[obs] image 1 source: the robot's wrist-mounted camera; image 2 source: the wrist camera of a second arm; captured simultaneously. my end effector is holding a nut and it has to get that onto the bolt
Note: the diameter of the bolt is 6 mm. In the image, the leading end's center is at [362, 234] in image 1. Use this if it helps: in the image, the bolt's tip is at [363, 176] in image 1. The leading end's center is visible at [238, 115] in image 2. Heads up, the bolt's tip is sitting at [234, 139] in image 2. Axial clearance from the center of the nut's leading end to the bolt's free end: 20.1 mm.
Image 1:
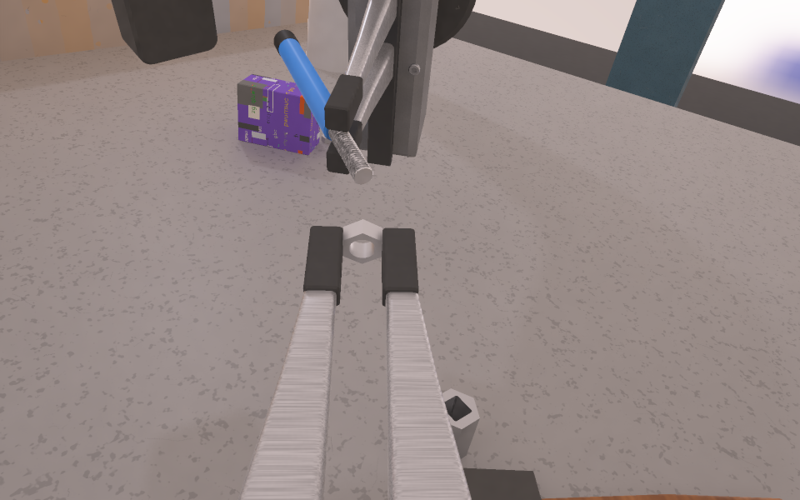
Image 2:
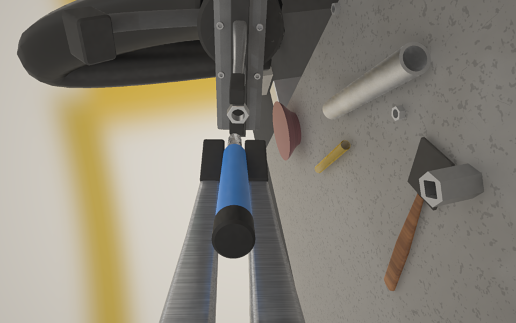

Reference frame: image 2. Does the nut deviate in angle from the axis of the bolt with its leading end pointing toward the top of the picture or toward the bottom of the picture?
down

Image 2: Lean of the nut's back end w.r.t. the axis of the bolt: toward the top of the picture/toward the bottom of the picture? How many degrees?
up, 21°

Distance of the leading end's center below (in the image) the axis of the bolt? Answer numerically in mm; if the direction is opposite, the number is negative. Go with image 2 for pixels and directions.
-7.6

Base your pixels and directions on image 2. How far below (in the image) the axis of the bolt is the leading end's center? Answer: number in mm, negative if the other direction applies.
-7.6

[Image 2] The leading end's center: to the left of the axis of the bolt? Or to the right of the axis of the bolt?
right

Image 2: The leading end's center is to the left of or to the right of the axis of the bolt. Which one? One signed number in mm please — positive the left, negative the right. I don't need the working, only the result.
-1.7
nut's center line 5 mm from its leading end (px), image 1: [362, 248]
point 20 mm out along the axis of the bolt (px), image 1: [390, 222]
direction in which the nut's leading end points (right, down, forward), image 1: [-0.03, -0.73, 0.68]
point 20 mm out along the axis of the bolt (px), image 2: [234, 130]
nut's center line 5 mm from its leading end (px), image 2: [238, 110]
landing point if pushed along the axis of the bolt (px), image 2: [238, 122]
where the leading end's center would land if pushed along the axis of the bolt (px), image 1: [337, 186]
